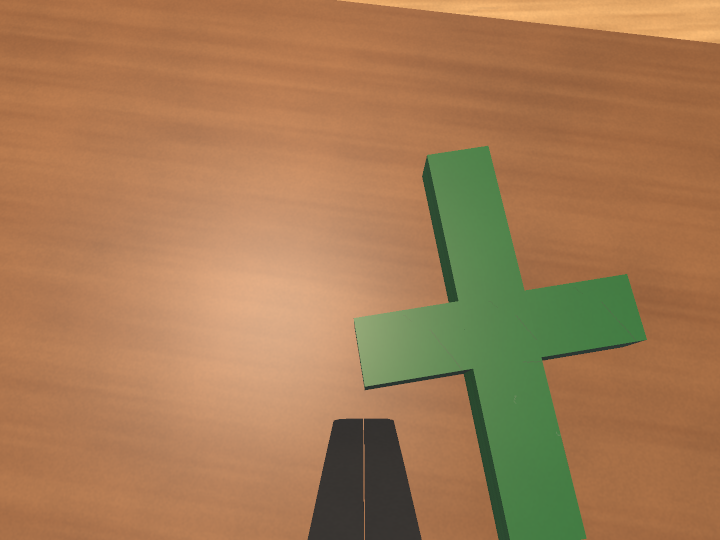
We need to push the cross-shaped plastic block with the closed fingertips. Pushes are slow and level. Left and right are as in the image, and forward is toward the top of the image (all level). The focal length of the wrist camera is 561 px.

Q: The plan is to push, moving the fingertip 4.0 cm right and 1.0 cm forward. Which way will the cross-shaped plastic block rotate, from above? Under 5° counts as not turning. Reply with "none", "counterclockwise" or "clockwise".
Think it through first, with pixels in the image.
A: The push goes from [363, 429] to [535, 385].
In the image, it goes mostly right.
The center of mass is at [493, 333].
The push's line passes below the center of mass.
Pushing right, below the center of mass, turns it counterclockwise.
Answer: counterclockwise
